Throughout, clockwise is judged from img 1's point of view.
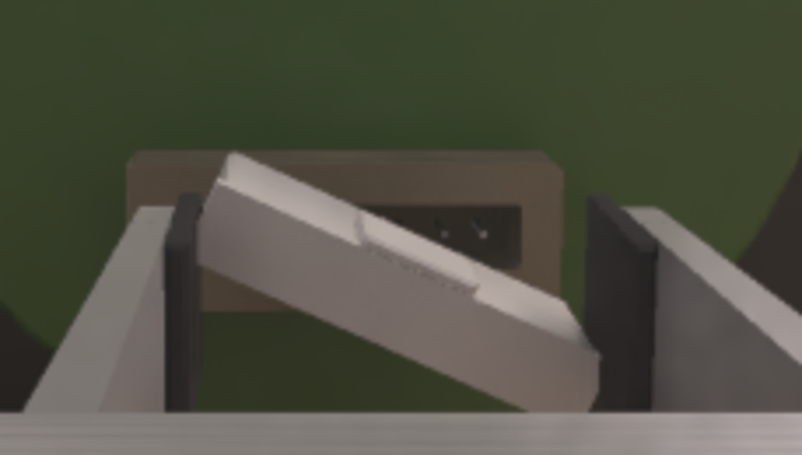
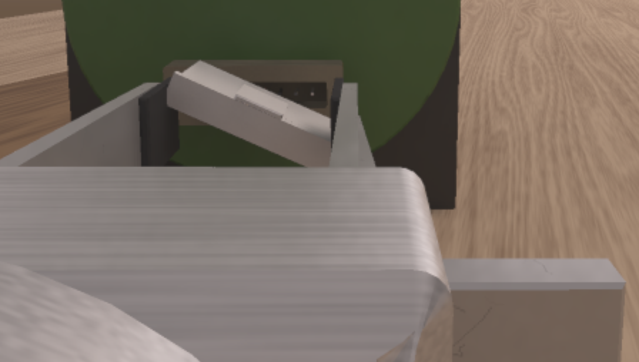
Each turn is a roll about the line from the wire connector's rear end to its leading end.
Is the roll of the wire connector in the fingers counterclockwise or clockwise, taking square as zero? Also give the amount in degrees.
25° clockwise
